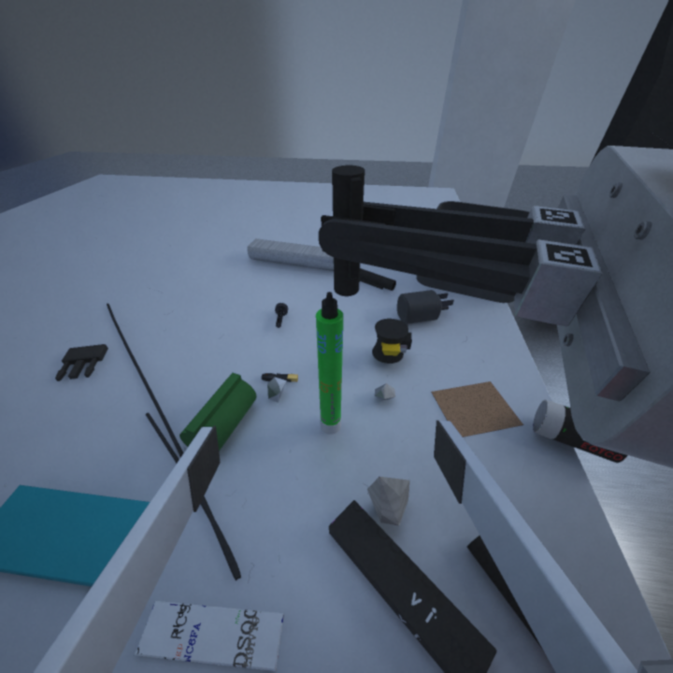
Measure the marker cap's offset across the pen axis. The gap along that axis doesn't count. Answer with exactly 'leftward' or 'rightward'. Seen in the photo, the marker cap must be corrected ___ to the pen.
leftward
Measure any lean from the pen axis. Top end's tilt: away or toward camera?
toward
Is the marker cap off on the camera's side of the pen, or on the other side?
the other side
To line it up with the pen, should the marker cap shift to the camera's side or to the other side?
the camera's side
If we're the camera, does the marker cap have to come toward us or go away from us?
toward us
